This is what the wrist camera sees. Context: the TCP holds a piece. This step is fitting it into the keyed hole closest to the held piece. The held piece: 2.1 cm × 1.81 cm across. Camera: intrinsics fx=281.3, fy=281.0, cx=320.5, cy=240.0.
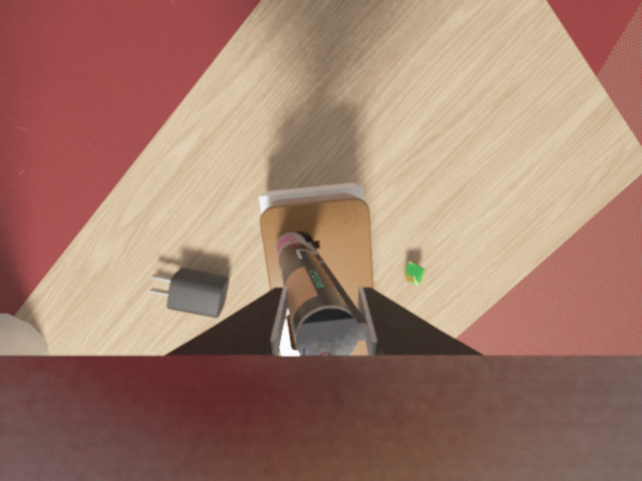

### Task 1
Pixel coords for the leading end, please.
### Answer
[291, 247]

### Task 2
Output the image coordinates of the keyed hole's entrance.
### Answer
[299, 246]

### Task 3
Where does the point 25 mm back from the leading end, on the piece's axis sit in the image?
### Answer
[296, 260]

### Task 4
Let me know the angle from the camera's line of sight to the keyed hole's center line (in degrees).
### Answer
16°

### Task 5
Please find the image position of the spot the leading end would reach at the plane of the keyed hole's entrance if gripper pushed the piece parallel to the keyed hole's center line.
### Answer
[291, 246]

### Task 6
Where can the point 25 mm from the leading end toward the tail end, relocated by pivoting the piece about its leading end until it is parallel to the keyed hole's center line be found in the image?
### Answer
[289, 261]

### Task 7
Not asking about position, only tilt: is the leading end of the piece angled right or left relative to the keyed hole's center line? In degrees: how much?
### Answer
Left, 8°

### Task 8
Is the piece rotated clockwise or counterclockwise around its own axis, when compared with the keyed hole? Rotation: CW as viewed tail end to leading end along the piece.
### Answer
Clockwise

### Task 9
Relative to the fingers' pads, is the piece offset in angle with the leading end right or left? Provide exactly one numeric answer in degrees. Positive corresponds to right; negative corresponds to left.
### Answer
-12
